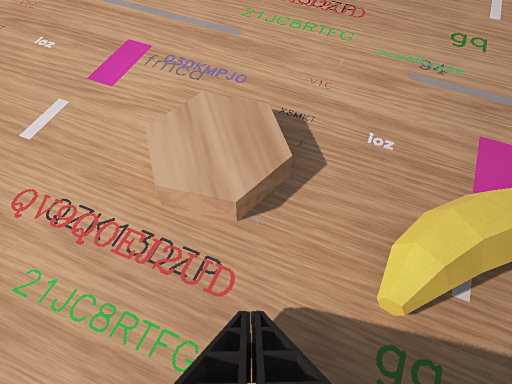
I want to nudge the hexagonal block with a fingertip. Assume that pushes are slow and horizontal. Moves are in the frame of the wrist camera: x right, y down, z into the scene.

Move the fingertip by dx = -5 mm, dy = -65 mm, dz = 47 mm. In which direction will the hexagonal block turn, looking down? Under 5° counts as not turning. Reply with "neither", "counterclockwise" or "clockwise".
counterclockwise

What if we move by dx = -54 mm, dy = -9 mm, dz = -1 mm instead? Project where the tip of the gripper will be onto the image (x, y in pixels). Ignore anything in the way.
[88, 304]
